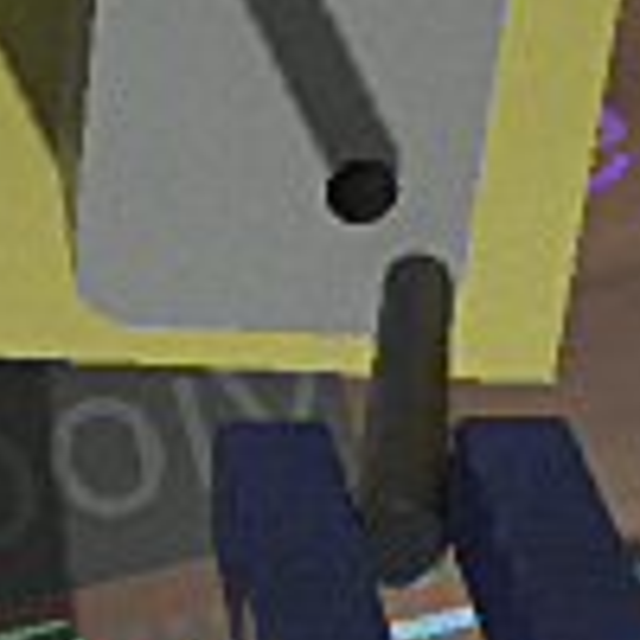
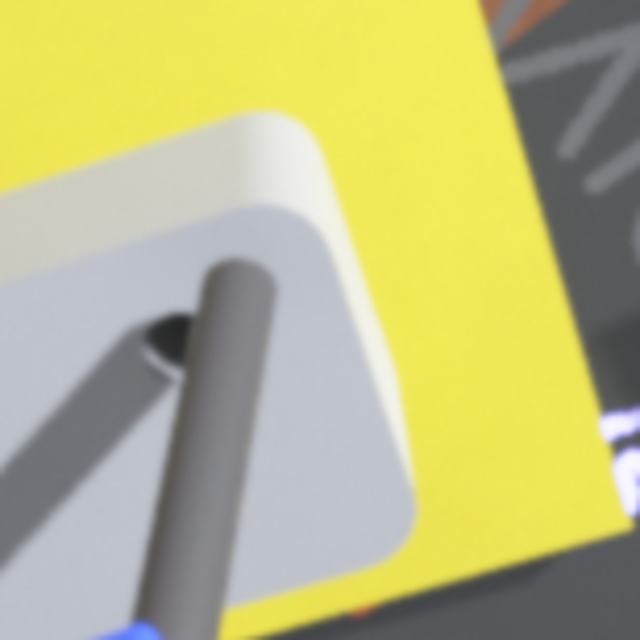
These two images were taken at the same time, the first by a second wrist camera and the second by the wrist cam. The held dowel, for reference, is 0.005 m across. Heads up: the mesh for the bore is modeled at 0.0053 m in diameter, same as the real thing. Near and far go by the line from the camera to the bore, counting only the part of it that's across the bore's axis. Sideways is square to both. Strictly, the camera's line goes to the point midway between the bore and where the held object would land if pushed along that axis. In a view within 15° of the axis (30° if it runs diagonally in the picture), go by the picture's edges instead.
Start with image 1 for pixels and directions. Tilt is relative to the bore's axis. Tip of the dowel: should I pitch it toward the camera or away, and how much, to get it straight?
Toward, 16°

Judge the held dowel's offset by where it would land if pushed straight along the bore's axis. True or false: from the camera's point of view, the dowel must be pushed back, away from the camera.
False

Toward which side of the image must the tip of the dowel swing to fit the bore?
Left

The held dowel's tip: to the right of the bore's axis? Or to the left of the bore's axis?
Right

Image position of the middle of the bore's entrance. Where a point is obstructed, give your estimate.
(361, 192)

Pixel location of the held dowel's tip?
(418, 285)

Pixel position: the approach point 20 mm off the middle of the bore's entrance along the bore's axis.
(411, 323)

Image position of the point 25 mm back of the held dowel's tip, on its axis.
(410, 385)

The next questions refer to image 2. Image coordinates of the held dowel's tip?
(240, 284)

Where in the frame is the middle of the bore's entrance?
(181, 347)

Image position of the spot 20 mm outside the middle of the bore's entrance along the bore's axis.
(175, 480)

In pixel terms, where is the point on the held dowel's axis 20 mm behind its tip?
(200, 491)

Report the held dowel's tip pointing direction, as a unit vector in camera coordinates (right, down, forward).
[0.15, -0.67, 0.73]

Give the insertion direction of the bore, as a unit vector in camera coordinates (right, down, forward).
[0.04, -0.44, 0.90]

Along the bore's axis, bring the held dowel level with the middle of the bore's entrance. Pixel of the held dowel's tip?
(240, 266)

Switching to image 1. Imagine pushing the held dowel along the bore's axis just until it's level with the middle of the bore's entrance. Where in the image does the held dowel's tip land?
(410, 264)

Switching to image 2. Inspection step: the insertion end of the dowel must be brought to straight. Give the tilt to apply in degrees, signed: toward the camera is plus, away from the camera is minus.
-16°

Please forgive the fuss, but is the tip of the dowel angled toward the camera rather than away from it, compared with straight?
Yes
